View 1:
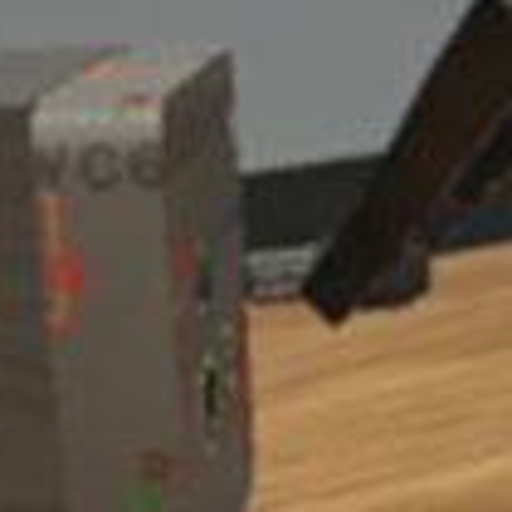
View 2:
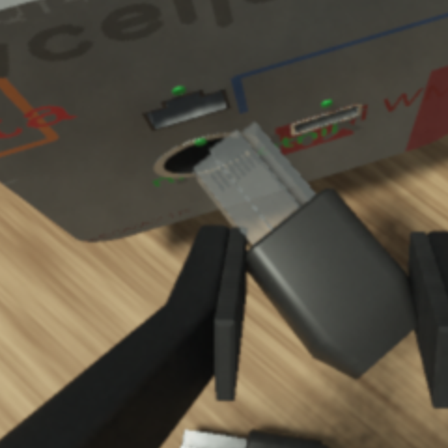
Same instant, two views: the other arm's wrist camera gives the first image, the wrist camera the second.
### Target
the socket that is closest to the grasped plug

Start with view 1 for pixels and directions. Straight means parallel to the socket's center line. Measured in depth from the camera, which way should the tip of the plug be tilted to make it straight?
Away from the camera
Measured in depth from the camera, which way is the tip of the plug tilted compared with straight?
Toward the camera
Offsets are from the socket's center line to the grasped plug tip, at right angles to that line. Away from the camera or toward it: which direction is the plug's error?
Away from the camera.
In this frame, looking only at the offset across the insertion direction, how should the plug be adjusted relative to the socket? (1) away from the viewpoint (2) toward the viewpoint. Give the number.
2
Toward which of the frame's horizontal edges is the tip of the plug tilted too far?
Toward the bottom edge
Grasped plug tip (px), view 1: [247, 285]
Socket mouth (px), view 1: [203, 292]
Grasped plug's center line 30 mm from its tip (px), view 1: [391, 270]
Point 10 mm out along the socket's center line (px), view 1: [253, 292]
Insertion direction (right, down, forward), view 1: [-0.99, 0.00, 0.15]
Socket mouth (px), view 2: [187, 110]
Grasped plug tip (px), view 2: [225, 151]
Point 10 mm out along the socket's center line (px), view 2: [203, 169]
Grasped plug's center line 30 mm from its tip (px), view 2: [355, 312]
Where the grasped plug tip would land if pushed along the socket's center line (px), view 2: [211, 102]
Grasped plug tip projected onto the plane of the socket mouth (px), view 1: [206, 286]
